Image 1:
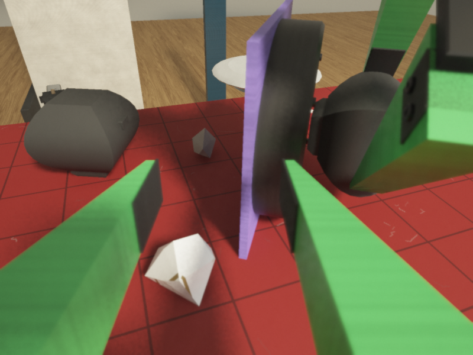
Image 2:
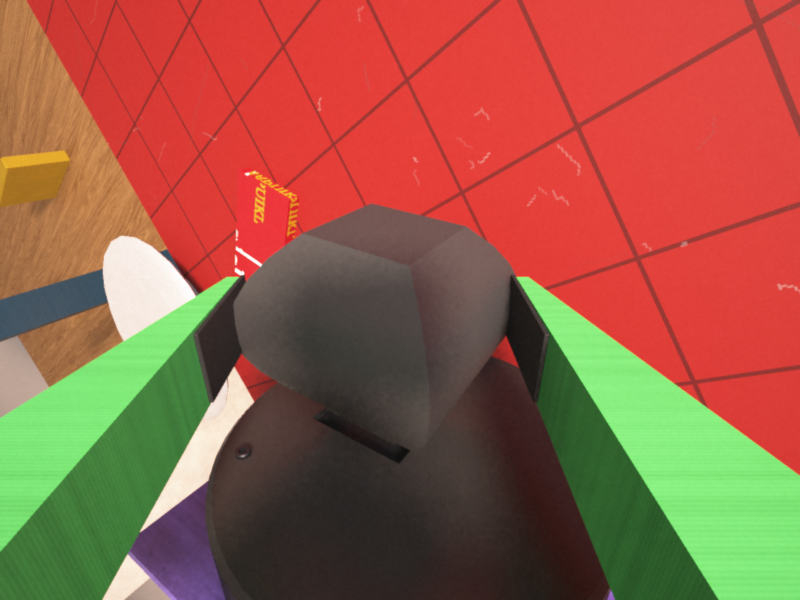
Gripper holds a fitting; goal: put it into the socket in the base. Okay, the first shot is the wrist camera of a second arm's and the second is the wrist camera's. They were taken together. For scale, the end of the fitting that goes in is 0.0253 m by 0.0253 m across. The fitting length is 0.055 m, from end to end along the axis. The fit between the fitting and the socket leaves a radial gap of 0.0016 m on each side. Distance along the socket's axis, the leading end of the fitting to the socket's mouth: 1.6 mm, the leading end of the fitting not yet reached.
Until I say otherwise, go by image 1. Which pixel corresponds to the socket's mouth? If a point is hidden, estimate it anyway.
(308, 126)
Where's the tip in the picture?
(311, 125)
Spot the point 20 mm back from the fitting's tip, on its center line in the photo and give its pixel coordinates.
(346, 129)
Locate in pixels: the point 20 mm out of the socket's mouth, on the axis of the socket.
(342, 130)
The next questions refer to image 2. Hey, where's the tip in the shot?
(382, 406)
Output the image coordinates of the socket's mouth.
(385, 408)
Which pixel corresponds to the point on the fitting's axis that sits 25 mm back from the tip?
(384, 336)
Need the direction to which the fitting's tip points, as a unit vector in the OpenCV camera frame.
[-0.04, 0.86, 0.50]
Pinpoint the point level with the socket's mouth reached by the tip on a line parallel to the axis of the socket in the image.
(383, 410)
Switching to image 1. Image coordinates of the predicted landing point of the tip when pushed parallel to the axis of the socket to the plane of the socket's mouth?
(308, 124)
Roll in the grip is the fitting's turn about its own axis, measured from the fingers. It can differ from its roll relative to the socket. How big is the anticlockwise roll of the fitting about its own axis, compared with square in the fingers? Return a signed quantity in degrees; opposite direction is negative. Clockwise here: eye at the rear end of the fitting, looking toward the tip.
-32
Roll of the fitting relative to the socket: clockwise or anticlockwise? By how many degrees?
2° anticlockwise
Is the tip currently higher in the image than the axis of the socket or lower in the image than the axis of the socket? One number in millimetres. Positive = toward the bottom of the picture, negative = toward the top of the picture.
-1.0
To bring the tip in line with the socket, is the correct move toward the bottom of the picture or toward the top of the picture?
Down
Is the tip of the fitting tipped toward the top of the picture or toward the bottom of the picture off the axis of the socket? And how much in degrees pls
0°
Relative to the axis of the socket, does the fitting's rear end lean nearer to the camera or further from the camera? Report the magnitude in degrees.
4° nearer
